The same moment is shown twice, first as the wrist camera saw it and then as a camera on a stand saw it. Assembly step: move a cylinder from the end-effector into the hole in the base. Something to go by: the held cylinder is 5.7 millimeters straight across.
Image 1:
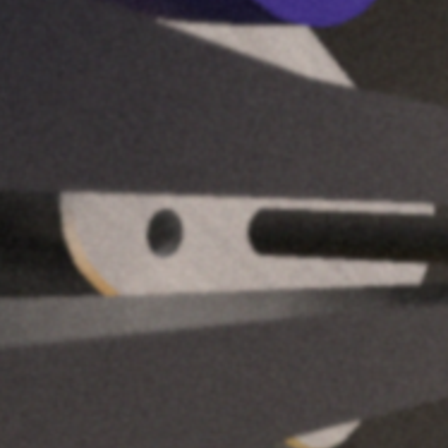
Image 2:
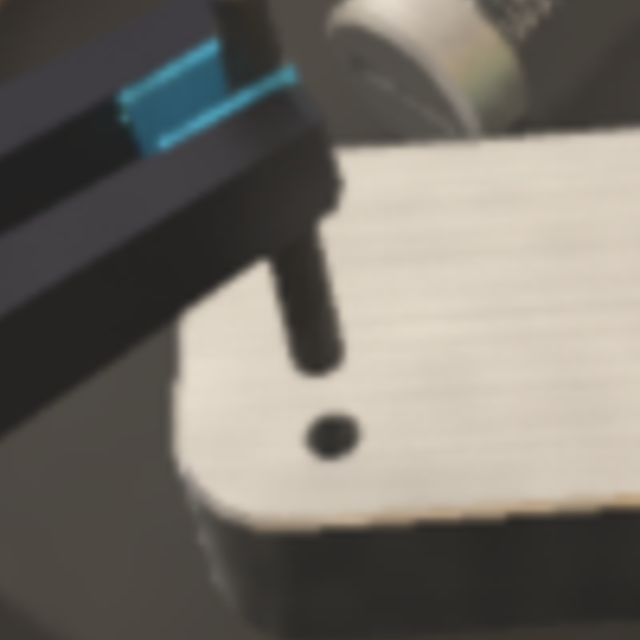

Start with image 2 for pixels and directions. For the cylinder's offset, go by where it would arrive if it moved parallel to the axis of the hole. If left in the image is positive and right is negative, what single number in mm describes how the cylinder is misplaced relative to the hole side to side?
-0.7 mm
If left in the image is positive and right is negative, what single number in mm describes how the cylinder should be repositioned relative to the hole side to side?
+0.7 mm
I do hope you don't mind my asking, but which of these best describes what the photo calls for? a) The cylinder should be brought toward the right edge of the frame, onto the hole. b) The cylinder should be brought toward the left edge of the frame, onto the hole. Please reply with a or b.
b
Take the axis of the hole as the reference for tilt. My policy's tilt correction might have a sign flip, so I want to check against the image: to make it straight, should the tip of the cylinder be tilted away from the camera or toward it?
The tip should be tilted away from the camera.
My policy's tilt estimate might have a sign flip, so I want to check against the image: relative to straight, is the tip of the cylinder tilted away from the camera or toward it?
The tip is tilted toward the camera.
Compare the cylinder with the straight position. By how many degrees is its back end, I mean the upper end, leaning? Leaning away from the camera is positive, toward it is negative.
+2°
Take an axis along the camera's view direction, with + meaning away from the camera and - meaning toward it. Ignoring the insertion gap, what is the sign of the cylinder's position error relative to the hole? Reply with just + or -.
+
